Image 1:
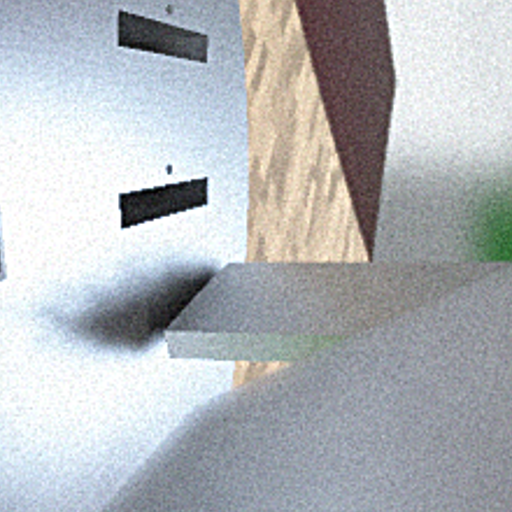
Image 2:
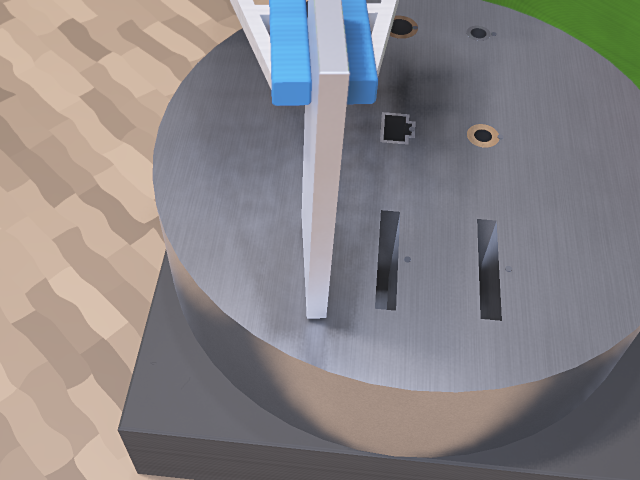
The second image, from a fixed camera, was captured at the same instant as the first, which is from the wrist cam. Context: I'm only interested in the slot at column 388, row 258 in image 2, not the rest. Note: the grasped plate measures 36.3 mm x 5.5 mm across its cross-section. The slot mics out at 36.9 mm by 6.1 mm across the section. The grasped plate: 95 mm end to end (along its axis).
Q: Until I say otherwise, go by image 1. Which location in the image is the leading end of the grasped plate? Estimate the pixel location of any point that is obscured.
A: (200, 305)

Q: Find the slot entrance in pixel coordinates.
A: (169, 199)

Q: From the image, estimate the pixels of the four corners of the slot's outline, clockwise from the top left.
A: (118, 193), (207, 176), (208, 204), (120, 230)

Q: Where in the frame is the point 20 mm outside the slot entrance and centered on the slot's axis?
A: (265, 199)

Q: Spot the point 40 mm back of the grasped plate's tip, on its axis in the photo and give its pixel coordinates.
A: (392, 307)

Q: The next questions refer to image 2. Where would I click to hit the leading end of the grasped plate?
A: (313, 264)

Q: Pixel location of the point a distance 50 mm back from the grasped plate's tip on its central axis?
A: (319, 155)

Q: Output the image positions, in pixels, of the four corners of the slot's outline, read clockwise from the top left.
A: (380, 210), (400, 211), (396, 310), (374, 308)

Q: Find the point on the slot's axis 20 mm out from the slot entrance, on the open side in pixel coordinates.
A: (395, 217)

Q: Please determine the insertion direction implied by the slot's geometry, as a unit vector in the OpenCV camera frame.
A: [-0.02, 0.60, 0.80]

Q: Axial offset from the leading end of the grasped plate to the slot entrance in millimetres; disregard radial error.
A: 2 mm

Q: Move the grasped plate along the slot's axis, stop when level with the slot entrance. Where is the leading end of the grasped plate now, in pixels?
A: (313, 268)

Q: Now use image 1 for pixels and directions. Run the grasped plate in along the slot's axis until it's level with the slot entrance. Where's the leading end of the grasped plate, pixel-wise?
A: (190, 304)

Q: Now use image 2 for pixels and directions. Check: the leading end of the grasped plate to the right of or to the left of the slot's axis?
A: Left

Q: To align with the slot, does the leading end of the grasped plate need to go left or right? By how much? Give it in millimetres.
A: Right, 22 mm

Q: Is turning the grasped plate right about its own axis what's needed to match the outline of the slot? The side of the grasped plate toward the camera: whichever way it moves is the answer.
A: No

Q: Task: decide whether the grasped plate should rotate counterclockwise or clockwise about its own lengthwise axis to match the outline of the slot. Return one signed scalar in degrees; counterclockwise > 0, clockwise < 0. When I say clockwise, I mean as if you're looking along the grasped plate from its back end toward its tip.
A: -9

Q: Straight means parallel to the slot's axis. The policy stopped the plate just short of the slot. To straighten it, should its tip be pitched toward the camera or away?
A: Its tip should be pitched toward the camera.

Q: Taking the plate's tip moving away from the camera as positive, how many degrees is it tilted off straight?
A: 3°

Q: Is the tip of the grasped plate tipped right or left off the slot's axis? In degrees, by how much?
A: Left, 1 deg

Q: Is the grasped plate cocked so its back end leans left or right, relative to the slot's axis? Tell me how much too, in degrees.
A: Right, 1 deg

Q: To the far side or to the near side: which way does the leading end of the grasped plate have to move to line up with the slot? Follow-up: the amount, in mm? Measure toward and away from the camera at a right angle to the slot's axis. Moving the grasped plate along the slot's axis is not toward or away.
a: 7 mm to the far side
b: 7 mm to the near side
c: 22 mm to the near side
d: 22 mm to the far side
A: a
